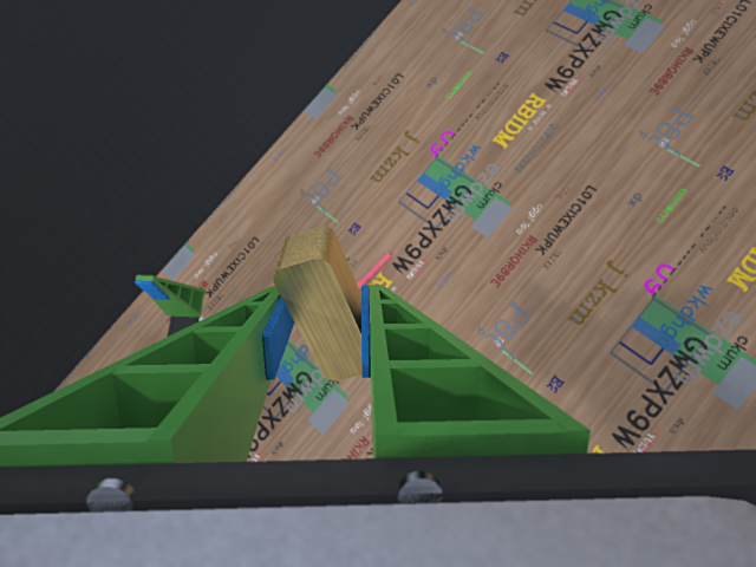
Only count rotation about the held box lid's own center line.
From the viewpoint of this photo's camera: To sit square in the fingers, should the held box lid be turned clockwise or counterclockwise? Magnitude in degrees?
18° clockwise
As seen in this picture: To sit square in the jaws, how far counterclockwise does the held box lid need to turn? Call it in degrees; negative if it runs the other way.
-18
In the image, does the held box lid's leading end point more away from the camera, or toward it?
Away
